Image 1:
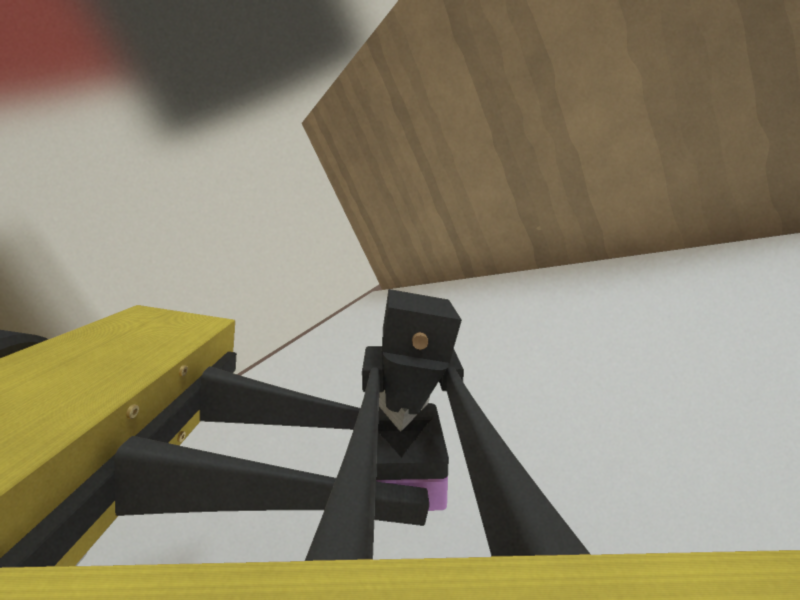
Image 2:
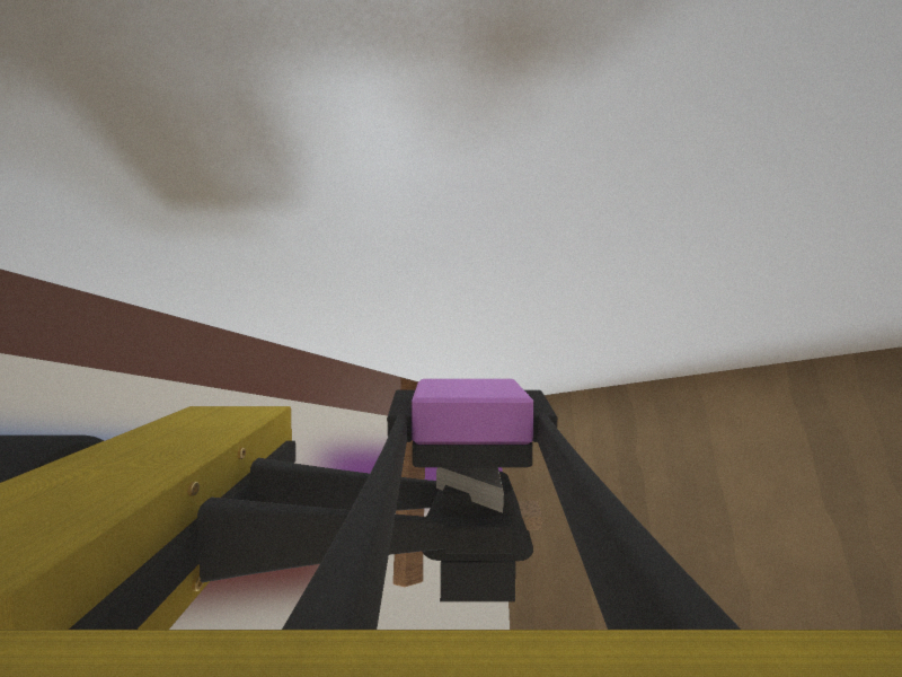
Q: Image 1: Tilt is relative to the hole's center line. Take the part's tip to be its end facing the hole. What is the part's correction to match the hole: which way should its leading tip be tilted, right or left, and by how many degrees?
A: Right, 11 degrees

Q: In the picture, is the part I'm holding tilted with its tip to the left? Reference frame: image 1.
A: Yes

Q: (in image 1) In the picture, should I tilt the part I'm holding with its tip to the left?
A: No

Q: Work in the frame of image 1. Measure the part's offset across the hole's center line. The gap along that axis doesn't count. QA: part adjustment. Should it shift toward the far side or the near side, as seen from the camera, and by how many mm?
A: Near side, 3.3 mm

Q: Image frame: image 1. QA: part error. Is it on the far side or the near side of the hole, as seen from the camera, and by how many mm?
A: Far side, 3.3 mm

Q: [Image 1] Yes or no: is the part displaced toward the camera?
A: No
